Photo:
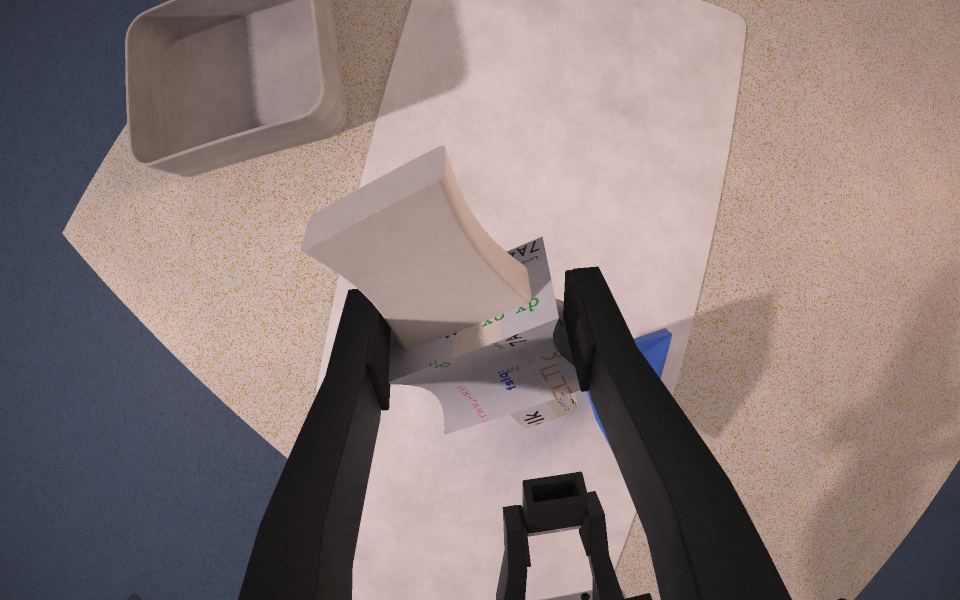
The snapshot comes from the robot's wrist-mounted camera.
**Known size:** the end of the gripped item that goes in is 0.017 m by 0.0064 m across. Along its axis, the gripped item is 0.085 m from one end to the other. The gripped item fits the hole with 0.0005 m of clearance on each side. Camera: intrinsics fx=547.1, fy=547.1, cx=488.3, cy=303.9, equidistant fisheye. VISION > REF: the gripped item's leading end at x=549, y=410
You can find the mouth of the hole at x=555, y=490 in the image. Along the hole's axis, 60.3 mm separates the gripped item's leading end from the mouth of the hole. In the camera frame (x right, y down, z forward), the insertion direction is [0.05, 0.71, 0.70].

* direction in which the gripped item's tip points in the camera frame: [0.46, 0.59, 0.66]

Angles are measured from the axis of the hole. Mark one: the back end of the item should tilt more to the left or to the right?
right

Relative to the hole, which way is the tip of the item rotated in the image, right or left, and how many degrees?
Right, 24 degrees

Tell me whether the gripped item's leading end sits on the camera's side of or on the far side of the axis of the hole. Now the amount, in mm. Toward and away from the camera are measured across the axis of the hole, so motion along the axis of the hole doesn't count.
4.1 mm to the camera's side

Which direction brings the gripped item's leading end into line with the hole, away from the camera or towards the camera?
away
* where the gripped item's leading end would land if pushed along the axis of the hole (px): x=542, y=499
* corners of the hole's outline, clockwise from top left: x=530, y=485, x=576, y=478, x=580, y=495, x=533, y=502
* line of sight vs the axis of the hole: 26 degrees

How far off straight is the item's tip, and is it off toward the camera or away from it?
8°, away from the camera

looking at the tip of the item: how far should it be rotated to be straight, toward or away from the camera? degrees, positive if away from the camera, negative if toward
-8°

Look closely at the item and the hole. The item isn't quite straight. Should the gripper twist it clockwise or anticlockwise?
anticlockwise

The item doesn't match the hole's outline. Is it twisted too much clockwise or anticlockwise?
clockwise
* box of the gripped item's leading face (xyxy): [523, 393, 577, 428]

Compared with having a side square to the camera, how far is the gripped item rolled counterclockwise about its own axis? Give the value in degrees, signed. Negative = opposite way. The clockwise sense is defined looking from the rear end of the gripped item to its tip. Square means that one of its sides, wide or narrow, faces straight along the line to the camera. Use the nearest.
-27
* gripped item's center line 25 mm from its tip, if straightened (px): x=553, y=355

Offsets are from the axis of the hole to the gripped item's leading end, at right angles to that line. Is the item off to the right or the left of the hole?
It's off to the left.

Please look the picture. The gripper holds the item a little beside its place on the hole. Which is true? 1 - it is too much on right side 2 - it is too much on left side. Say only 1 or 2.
2
